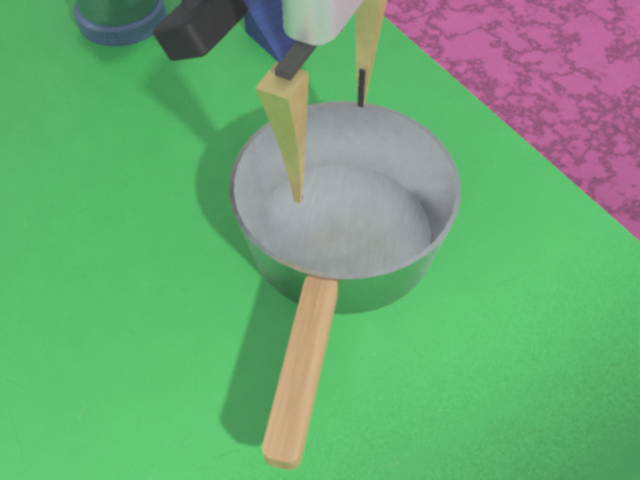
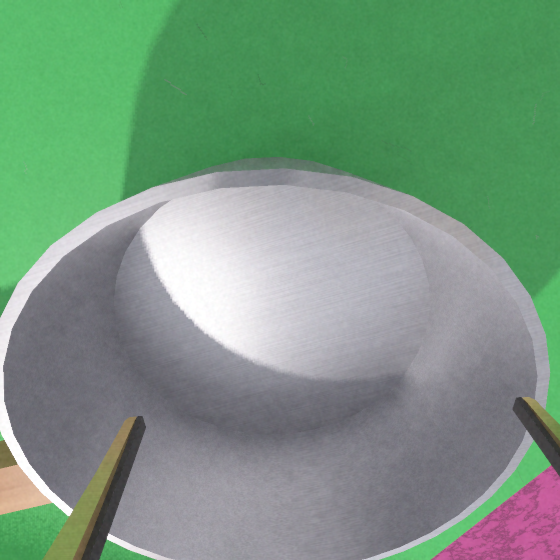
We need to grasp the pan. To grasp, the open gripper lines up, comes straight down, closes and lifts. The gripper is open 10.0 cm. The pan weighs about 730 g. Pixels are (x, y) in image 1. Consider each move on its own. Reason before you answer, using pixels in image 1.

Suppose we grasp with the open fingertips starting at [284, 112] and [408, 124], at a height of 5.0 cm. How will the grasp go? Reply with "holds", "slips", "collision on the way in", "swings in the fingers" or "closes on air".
Way in: clear.
The fingers overlap it by 1.4 cm from their tips.
They meet a corner or a slope.
That's too steep for friction to hold.
Answer: slips

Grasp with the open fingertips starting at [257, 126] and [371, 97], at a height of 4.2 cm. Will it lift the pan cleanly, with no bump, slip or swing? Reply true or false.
Way in: clear.
Between the pads: nothing. They close 1.1 cm to the side of it.
Answer: false
